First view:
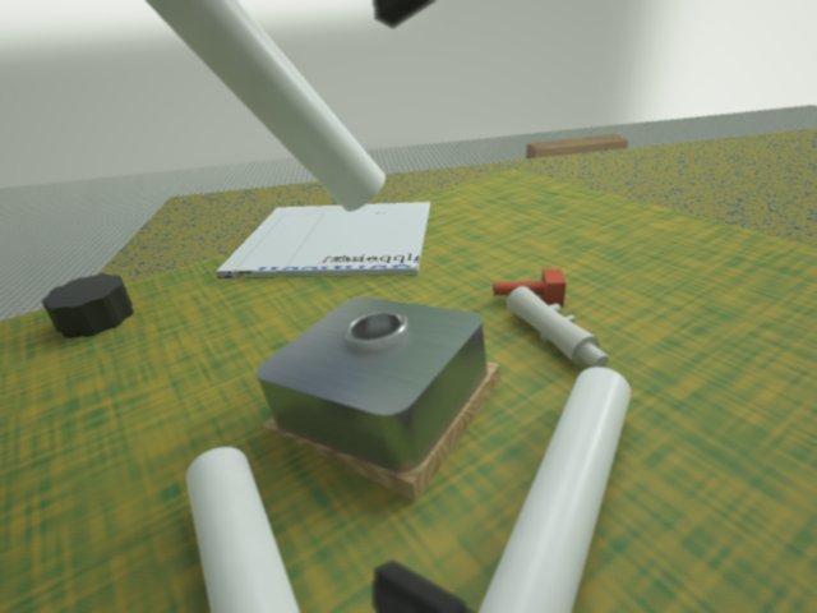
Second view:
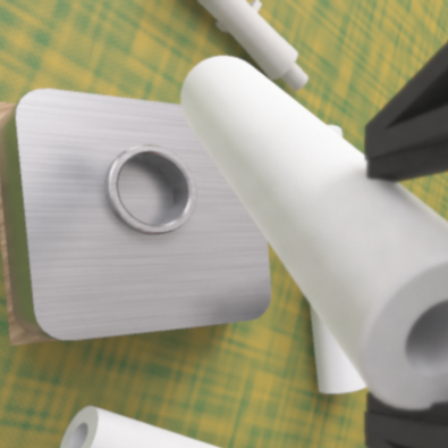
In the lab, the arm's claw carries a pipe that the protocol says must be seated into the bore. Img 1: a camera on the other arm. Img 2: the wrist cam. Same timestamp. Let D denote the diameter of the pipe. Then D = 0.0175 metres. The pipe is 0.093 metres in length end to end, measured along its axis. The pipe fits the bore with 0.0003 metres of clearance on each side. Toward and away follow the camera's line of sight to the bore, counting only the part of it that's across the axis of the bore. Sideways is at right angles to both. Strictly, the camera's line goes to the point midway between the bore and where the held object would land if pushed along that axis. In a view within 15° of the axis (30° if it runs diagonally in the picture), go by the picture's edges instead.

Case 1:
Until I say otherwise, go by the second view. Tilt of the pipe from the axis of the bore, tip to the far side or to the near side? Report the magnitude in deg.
Far side, 25 degrees
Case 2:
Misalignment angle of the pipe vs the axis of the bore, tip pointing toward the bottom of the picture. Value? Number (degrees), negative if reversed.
-19
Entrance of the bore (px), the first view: [375, 324]
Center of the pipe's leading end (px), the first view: [364, 191]
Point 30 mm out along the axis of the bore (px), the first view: [356, 246]
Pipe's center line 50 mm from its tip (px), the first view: [247, 62]
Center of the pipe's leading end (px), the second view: [225, 101]
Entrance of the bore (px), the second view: [155, 189]
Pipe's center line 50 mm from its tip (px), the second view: [303, 185]
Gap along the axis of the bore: 44.3 mm
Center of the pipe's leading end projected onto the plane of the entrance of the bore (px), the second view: [143, 141]
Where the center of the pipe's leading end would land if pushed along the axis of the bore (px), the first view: [389, 308]
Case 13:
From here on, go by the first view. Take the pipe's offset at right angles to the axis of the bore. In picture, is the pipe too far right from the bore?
Yes
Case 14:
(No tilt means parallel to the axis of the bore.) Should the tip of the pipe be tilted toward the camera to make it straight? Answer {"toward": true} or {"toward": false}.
{"toward": true}
